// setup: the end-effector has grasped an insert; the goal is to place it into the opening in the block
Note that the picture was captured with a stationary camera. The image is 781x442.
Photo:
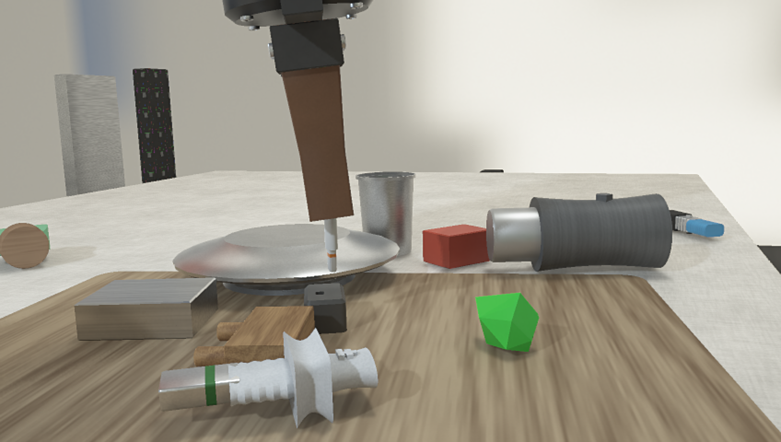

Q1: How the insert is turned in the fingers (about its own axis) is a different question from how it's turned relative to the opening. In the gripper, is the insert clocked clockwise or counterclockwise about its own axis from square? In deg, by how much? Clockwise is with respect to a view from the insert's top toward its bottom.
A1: Can't tell exactly from this view: somewhere between 16 degrees clockwise and 30 degrees counterclockwise. I'd look again from closer, or from another side.
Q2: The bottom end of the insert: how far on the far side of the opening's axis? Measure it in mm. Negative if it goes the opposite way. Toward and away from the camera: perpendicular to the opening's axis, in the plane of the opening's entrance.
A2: 2.6
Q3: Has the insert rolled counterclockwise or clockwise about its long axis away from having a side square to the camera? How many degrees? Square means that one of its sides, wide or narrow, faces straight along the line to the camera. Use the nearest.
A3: Hard to tell from this view: probably between 10 degrees clockwise and 36 degrees counterclockwise. A closer look or another angle would help.
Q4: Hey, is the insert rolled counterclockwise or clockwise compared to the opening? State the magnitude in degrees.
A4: Can't tell exactly from this view: somewhere between 12 degrees clockwise and 33 degrees counterclockwise. I'd look again from closer, or from another side.
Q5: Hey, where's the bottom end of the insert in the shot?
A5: (332, 271)
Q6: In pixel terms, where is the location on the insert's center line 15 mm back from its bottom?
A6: (331, 237)
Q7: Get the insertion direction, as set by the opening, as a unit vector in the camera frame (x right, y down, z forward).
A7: [0.03, 0.99, 0.17]
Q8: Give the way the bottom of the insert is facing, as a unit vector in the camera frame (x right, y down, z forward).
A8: [0.02, 0.98, 0.20]
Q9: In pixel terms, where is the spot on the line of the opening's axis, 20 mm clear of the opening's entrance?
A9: (317, 248)
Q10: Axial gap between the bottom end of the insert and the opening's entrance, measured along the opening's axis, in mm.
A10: 9.0 mm
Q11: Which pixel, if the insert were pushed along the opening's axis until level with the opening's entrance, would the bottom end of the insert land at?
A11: (333, 290)
